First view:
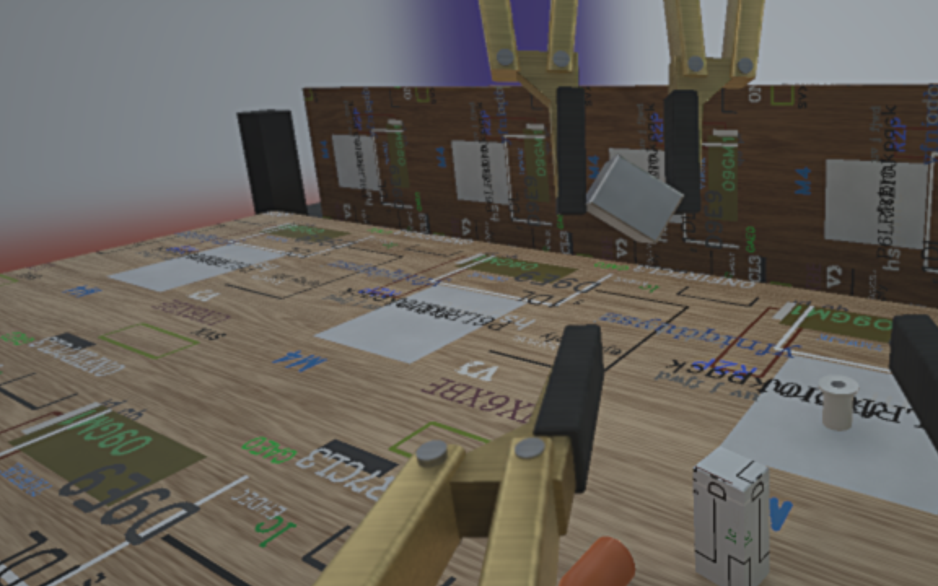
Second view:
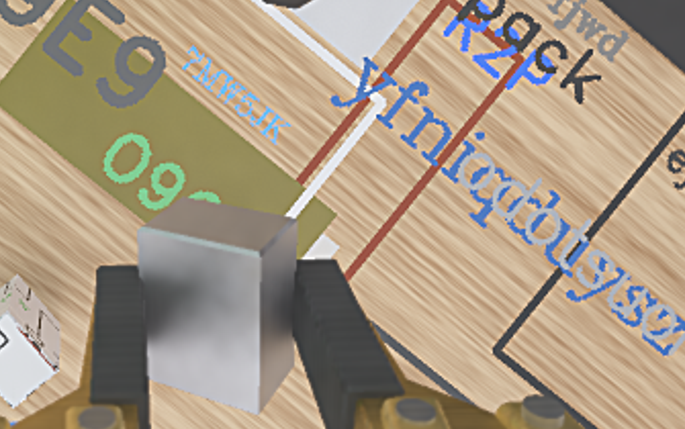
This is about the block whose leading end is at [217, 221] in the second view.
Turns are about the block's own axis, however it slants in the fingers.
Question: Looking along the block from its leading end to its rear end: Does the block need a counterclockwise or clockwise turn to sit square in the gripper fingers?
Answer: Counterclockwise

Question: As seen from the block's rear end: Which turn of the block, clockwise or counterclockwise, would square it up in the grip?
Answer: Clockwise

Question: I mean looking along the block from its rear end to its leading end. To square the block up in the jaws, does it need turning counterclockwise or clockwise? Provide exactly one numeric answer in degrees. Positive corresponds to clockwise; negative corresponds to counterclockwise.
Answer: 32
